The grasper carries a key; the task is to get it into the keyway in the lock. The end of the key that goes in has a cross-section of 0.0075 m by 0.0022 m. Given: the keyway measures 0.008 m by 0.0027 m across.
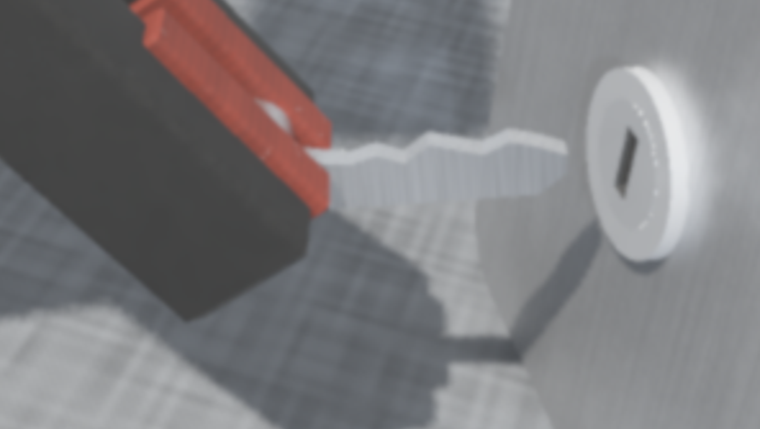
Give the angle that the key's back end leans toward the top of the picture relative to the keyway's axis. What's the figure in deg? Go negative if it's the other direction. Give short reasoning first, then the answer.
Leading end at (566, 156)
20 mm back along its center line: (370, 170)
If it were straight, that would be at (377, 169)
The difference has a component of 0.3 px toward the bottom of the picture
At about 10.07 px/mm, that's 0.3 / 10.07 = 0.0 mm
Its back end leans asin(0.0 / 20) = 0° that way
=> 0
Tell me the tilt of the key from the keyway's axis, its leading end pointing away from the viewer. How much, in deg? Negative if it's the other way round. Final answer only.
-18
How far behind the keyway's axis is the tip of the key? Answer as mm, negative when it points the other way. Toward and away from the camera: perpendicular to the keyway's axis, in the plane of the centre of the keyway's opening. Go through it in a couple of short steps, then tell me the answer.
Leading end at (566, 156), keyway at (626, 163)
Gap along the axis ≈ 7.2 mm
Pushed straight in, it lands at (631, 152)
Its miss has a component of 6.2 px toward the viewer
Scale that way ≈ 4.2 px/mm
Offset = 6.2 / 4.2 = 1.5 mm
=> -1.5
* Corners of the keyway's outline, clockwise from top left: (628, 124), (638, 140), (624, 201), (614, 185)
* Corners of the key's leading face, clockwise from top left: (564, 141), (567, 154), (568, 172), (565, 158)
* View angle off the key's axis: 85 degrees
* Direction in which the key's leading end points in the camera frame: [0.99, -0.09, -0.07]
